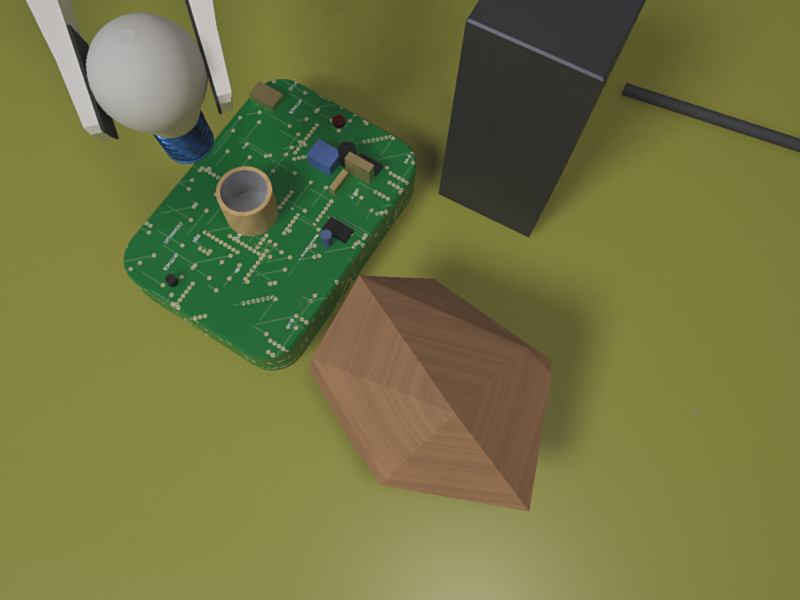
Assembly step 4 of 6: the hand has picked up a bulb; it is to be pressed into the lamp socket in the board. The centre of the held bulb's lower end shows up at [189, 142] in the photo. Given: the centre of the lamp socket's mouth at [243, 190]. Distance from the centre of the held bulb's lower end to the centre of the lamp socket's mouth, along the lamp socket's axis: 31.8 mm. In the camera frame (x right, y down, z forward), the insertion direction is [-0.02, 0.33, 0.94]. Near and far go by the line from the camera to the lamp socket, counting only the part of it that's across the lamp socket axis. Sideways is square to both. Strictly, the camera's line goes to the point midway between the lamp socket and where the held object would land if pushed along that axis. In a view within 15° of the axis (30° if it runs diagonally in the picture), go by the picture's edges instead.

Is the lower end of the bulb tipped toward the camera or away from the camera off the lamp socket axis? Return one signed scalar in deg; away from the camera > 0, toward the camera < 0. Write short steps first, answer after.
If it were straight, the bulb would be seen about 35° from end-on
It's seen about 35° from end-on
Its top leans 35 - 35 = 0°
Answer: 0

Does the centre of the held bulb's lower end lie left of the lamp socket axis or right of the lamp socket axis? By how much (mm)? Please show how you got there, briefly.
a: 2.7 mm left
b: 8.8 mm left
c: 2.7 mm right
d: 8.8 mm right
Lower end at [189, 142], lamp socket at [243, 190]
Gap along the axis ≈ 31.8 mm
Pushed straight in, it lands at [216, 197]
Its miss has a component of 28.2 px left
Scale that way ≈ 3.2 px/mm
Offset = 28.2 / 3.2 = 8.8 mm
Answer: b

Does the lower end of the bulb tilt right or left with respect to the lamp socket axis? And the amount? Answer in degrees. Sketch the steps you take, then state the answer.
Lower end at [189, 142]
30 mm back along its center line: [149, 74]
If it were straight, that would be at [155, 72]
The difference has a component of 7.0 px left
At about 4.41 px/mm, that's 7.0 / 4.41 = 1.6 mm
Its top leans asin(1.6 / 30) = 3° that way, so its lower end points right
Answer: Right, 3 degrees

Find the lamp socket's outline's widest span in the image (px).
48 px

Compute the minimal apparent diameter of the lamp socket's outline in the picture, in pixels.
41 px

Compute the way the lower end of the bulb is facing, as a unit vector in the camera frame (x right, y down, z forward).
[0.02, 0.31, 0.95]

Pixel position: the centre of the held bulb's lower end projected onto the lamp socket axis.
[221, 135]
